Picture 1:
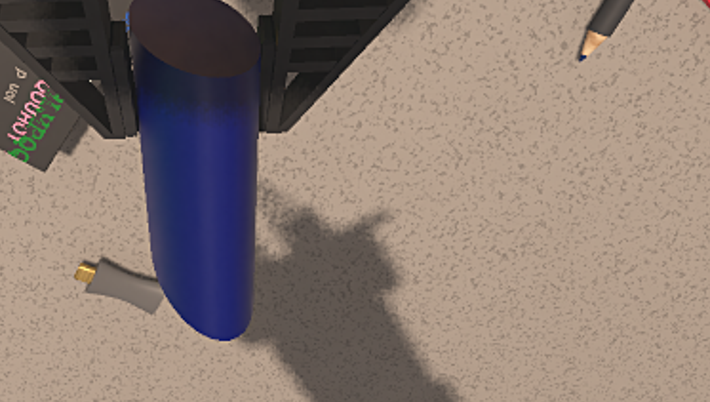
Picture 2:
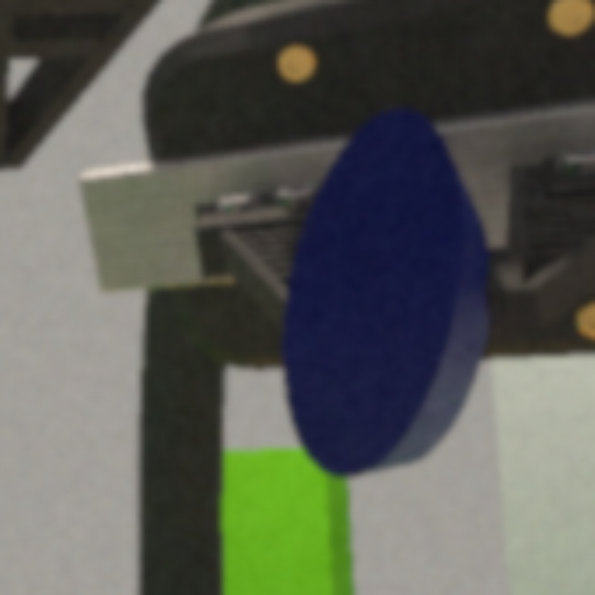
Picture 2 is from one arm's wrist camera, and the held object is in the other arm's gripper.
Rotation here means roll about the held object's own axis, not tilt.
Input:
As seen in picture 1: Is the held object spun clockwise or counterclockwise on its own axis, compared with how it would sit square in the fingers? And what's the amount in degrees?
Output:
Counterclockwise, 14°

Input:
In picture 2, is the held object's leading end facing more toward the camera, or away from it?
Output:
Toward

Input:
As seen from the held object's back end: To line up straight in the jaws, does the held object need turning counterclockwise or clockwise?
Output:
Clockwise

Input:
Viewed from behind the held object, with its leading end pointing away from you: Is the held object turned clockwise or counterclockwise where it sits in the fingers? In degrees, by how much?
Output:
Counterclockwise, 14°
